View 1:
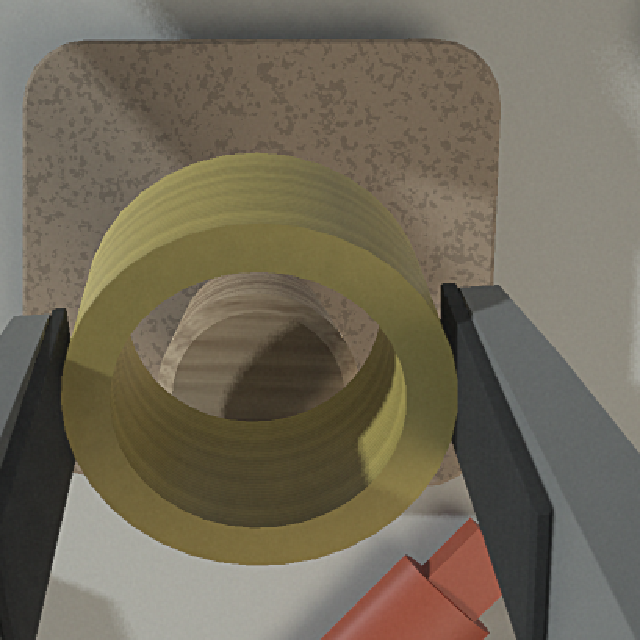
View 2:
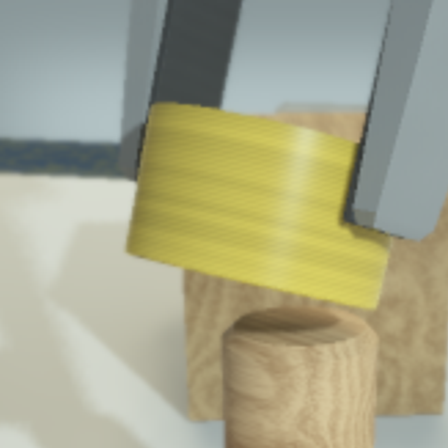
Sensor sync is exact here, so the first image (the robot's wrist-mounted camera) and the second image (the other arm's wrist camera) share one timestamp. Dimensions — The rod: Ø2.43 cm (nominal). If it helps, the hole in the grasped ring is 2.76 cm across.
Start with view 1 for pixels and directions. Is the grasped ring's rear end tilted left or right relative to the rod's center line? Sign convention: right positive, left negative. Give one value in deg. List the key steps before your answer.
Leading end at [252, 313]
20 mm back along its center line: [256, 406]
If it were straight, that would be at [253, 338]
The difference has a component of 3.6 px right
At about 10.85 px/mm, that's 3.6 / 10.85 = 0.3 mm
Its rear end leans asin(0.3 / 20) = 1° that way, so its leading end points left
Answer: +1
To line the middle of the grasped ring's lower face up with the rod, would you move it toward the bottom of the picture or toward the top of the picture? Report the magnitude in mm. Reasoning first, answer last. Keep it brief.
Leading end at [252, 313], rod at [257, 397]
Gap along the axis ≈ 9.0 mm
Pushed straight on, it lands at [252, 304]
Its miss has a component of 92.9 px toward the top of the picture
Scale that way ≈ 8.41 px/mm
Offset = 92.9 / 8.41 = 11.0 mm
Answer: 11.0 mm down
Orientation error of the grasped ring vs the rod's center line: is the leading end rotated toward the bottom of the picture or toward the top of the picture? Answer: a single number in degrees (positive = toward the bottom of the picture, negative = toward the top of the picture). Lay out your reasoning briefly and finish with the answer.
Leading end at [252, 313]
20 mm back along its center line: [256, 406]
If it were straight, that would be at [253, 338]
The difference has a component of 70.6 px toward the bottom of the picture
At about 10.66 px/mm, that's 70.6 / 10.66 = 6.6 mm
Its rear end leans asin(6.6 / 20) = 19° that way, so its leading end points toward the top of the picture
Answer: -19
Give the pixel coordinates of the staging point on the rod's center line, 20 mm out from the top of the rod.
[259, 434]
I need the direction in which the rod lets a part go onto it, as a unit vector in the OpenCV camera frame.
[0.11, -0.10, 0.99]
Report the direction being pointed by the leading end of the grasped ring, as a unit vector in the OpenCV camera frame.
[0.08, -0.42, 0.90]
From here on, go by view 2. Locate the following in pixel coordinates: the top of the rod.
[299, 324]
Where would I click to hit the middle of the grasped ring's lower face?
[250, 281]
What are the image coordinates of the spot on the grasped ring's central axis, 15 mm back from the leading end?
[273, 175]
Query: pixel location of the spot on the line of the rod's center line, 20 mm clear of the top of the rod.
[300, 191]
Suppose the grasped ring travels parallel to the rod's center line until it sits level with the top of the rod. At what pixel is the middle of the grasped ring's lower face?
[251, 342]
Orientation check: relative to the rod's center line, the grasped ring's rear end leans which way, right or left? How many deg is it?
13 deg right
